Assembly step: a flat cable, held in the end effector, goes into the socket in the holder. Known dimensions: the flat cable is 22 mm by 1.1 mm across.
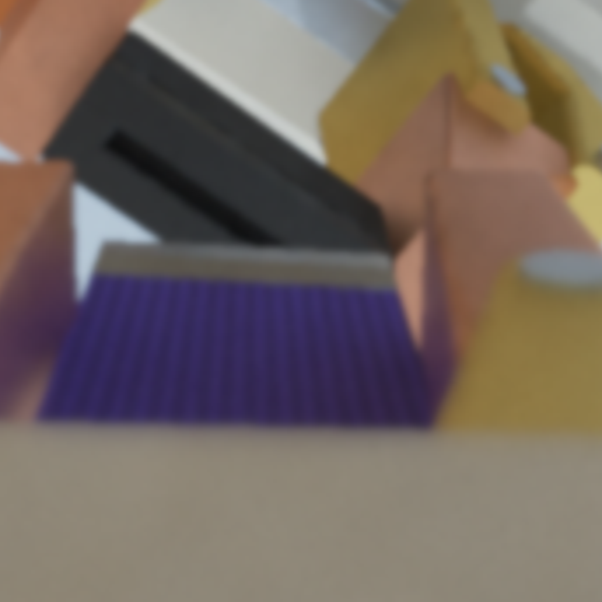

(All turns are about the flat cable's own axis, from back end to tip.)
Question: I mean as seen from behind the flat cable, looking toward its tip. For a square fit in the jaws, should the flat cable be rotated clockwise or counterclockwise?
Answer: Counterclockwise
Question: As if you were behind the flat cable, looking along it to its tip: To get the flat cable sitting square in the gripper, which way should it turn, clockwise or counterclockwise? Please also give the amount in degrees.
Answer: 3° counterclockwise
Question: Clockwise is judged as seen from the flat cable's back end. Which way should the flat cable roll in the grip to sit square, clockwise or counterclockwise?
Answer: Counterclockwise
